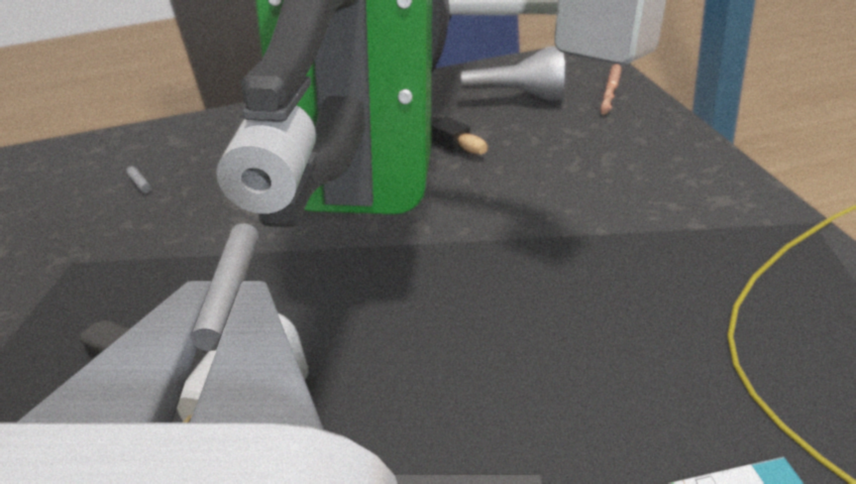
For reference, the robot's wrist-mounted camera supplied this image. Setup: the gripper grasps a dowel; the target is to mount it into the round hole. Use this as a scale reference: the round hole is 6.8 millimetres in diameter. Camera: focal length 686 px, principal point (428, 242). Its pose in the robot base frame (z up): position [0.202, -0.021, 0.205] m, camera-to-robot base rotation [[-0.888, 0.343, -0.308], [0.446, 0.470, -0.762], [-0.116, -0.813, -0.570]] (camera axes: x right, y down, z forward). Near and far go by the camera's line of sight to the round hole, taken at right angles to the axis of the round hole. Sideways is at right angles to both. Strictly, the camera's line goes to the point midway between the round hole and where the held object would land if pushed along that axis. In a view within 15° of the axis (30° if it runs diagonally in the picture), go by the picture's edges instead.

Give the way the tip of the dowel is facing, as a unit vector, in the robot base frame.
[-0.45, -0.89, 0.04]

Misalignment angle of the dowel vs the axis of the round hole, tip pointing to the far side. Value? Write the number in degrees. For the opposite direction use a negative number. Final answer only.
+2

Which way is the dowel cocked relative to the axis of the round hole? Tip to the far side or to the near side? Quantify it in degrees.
2° to the far side

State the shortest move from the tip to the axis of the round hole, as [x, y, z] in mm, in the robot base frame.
[-3.7, 2.6, 11.1]

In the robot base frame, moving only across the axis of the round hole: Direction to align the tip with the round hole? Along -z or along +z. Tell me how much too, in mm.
11 mm +z

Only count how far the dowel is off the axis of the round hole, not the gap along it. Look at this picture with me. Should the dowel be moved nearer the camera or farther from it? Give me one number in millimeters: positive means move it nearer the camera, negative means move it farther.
+12 mm

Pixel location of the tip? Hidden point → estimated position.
(245, 234)

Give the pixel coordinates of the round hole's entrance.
(256, 180)

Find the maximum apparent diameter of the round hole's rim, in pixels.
32

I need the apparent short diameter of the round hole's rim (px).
24

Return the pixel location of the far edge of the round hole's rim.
(251, 191)

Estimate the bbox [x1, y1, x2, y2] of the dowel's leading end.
[231, 223, 258, 245]

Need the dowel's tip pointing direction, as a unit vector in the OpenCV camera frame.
[0.00, -0.61, 0.80]

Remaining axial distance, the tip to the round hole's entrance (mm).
5 mm

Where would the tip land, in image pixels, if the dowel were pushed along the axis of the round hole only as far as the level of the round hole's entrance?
(250, 222)

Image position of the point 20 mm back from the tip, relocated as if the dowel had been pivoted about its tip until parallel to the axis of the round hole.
(218, 292)
